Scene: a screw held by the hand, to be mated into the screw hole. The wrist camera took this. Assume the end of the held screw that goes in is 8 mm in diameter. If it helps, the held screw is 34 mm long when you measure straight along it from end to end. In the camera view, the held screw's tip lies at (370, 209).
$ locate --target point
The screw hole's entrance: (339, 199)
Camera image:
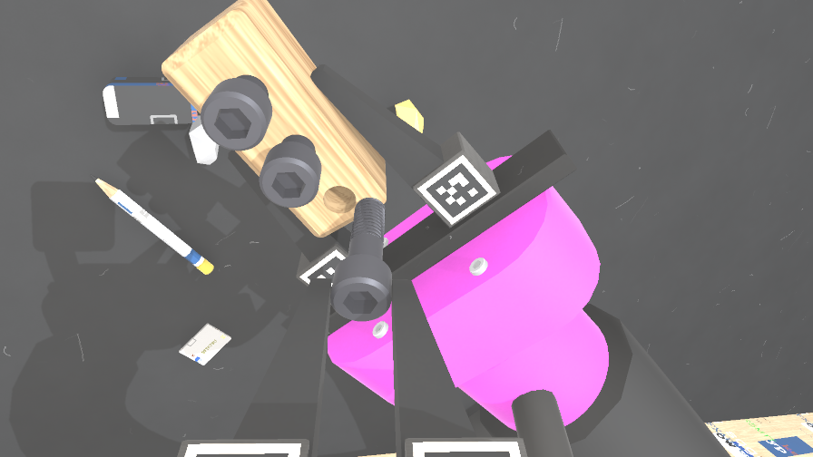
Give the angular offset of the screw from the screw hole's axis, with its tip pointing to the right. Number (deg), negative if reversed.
3
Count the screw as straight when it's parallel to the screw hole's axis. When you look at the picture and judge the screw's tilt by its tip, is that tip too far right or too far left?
The tip is too far right.
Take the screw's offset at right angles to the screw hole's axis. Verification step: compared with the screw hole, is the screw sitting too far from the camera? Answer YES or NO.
YES
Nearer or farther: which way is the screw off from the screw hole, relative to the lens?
Farther
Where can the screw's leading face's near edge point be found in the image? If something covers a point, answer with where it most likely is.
(371, 197)
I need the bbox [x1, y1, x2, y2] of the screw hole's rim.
[323, 185, 356, 213]
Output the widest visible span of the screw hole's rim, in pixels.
33 px
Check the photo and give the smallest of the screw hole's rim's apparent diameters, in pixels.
27 px
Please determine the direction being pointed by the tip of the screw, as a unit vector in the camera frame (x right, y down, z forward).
[0.00, -0.59, 0.81]
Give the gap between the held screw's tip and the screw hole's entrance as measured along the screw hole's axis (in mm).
0 mm
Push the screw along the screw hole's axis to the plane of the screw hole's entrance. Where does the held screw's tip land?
(370, 208)
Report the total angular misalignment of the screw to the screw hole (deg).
3°
